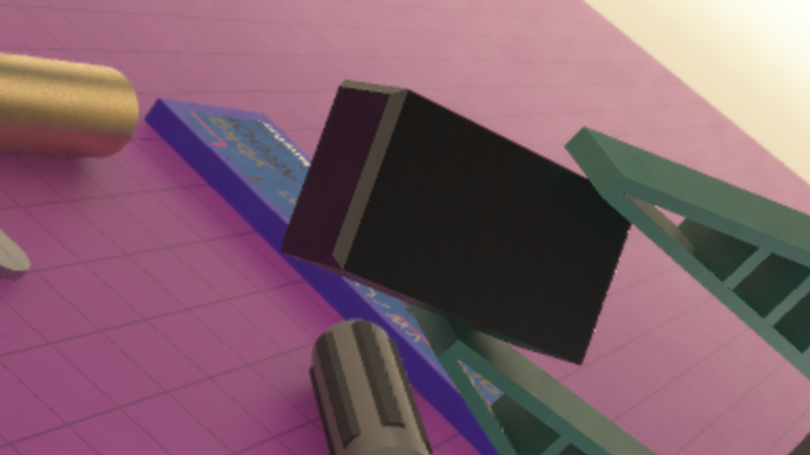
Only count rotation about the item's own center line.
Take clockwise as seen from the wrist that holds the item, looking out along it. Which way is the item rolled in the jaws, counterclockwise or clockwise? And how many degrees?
Clockwise, 28°
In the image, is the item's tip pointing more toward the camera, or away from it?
Toward
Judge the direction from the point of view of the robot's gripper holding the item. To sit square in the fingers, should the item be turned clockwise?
No
